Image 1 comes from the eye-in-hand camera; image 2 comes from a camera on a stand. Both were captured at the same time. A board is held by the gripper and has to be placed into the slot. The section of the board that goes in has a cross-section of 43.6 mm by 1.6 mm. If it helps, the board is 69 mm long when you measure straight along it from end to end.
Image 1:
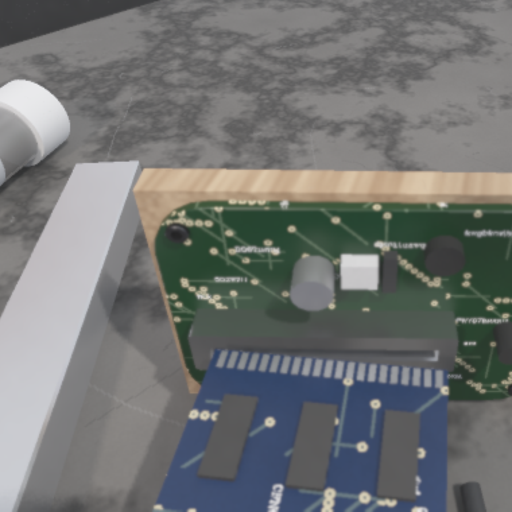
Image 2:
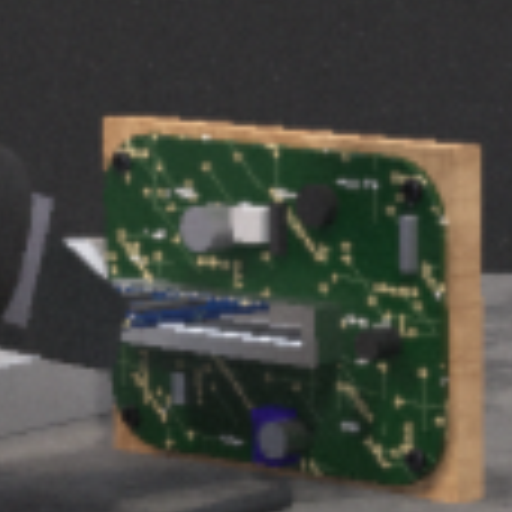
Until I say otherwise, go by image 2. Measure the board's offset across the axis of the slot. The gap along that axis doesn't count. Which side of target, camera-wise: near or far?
Near.
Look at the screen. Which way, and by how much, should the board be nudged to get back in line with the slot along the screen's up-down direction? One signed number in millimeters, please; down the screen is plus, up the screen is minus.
+5.1 mm
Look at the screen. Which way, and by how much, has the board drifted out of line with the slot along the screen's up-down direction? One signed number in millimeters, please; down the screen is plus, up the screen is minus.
-5.1 mm
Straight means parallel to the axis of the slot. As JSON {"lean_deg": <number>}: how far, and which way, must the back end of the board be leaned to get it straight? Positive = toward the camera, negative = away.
{"lean_deg": 6}
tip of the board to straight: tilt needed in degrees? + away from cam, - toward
+6°
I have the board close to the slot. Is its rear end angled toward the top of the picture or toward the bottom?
Top
